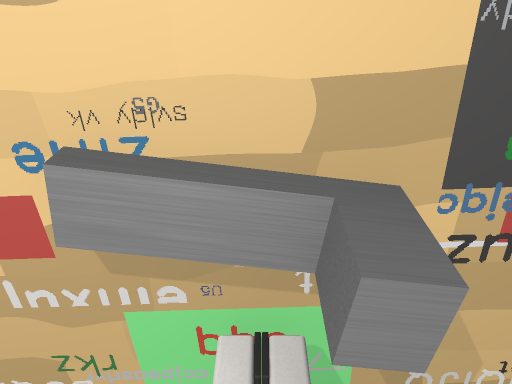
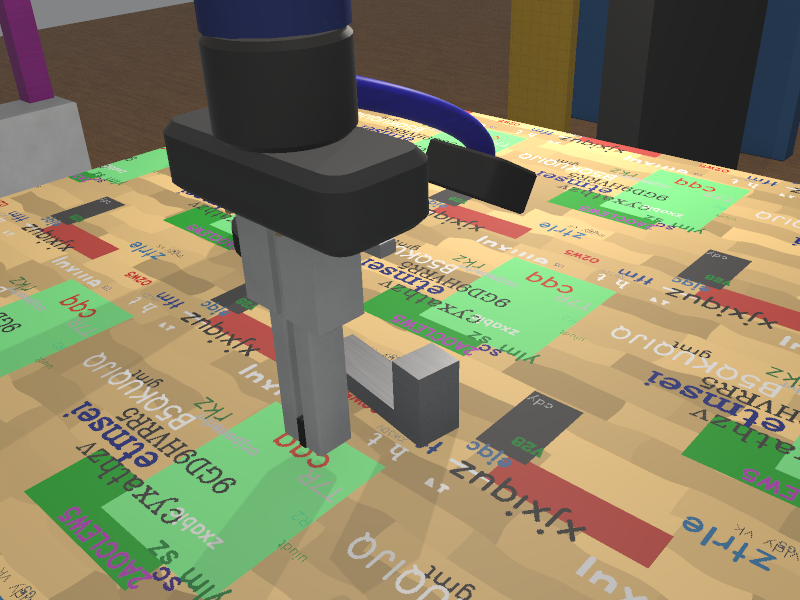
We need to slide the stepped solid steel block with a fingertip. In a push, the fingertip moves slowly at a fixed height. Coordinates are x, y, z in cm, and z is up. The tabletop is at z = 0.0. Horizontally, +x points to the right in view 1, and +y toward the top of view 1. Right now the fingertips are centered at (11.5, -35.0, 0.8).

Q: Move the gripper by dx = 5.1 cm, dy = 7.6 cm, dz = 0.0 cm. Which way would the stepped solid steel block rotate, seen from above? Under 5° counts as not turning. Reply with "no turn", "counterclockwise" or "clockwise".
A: counterclockwise
